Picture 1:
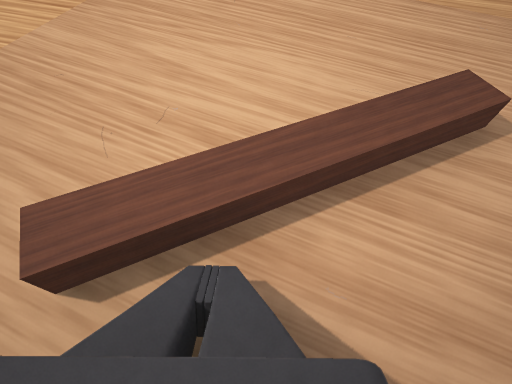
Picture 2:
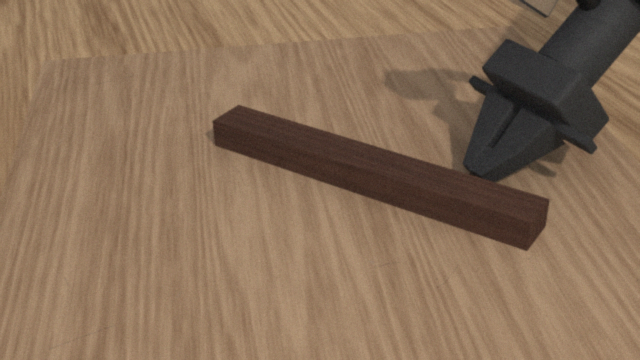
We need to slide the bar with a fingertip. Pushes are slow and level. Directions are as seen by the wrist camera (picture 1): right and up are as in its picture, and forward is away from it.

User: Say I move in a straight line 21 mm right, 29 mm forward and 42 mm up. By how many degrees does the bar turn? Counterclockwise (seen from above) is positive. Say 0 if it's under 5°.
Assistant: -12
